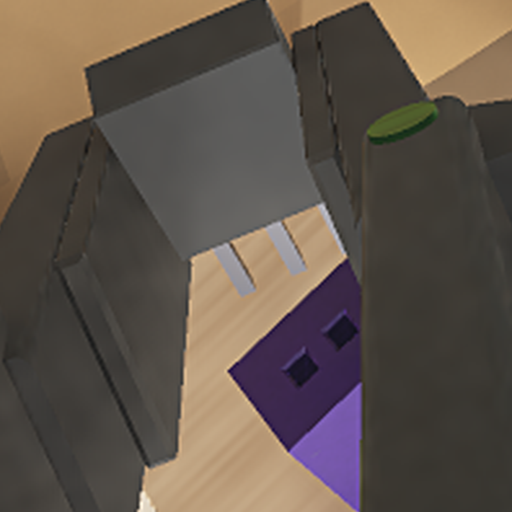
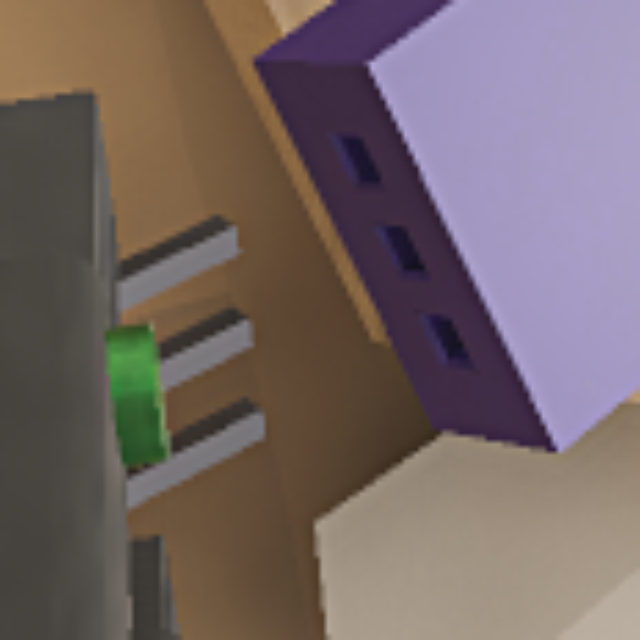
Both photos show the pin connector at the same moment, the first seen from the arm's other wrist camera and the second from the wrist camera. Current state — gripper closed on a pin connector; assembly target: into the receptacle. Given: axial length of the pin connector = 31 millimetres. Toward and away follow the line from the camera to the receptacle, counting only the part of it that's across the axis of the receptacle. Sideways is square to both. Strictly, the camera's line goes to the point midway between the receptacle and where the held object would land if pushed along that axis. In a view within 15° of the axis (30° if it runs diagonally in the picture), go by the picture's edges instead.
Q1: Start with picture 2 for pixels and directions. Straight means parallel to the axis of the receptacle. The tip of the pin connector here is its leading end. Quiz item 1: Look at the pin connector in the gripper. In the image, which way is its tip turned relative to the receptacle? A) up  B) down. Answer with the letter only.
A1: B
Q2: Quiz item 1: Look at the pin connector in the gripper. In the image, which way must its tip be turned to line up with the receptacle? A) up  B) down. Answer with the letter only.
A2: A
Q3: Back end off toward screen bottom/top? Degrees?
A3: Toward screen top, 9°
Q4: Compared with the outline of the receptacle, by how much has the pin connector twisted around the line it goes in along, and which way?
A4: Clockwise, 19°.
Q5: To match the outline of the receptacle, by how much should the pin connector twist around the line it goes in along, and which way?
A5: Anticlockwise, 19°.
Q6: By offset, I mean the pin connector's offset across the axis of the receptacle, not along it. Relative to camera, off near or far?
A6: Far
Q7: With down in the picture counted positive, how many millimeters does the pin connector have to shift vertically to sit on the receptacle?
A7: 1.9 mm
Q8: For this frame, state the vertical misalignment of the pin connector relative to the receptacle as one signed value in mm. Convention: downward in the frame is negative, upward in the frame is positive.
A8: +1.9 mm
